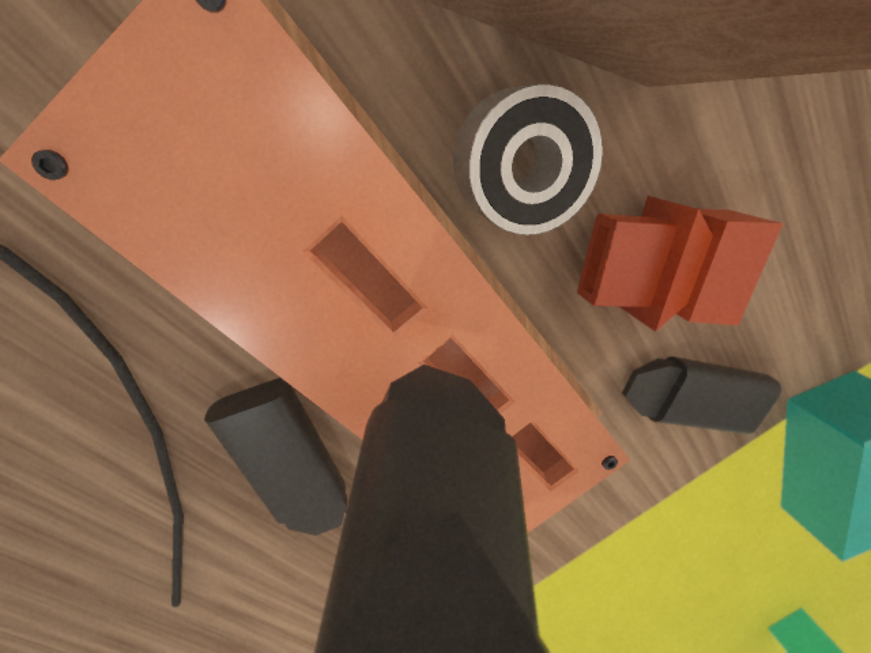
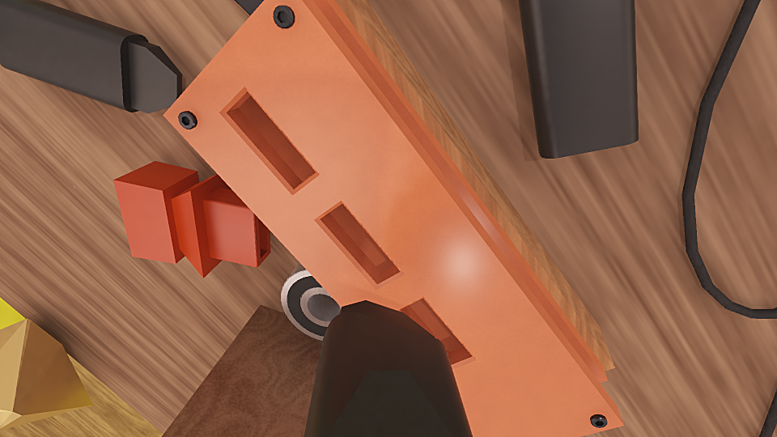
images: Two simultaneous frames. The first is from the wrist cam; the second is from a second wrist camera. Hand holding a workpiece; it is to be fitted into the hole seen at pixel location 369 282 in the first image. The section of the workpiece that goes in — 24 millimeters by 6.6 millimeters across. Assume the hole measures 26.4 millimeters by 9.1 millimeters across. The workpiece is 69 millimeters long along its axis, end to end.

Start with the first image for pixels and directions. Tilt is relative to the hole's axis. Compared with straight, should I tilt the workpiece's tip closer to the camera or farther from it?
Farther from the camera.
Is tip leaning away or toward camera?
toward
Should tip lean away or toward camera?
away
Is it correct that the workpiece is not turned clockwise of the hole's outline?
Yes
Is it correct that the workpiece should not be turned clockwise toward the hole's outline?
No
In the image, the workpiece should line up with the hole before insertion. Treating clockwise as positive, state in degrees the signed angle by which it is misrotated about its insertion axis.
-30.2°
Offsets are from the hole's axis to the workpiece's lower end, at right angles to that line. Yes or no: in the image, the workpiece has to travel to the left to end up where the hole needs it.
Yes
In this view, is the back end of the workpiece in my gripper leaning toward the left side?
Yes
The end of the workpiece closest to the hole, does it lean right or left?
It leans right.
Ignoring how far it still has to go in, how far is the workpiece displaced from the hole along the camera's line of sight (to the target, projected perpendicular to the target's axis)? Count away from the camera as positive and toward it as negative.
+21 mm
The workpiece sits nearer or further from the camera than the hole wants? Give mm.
Further, 21 mm.
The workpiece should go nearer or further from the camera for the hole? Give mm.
Nearer, 21 mm.
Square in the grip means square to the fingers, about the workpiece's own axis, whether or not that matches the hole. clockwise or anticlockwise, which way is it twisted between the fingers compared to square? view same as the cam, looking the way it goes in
clockwise
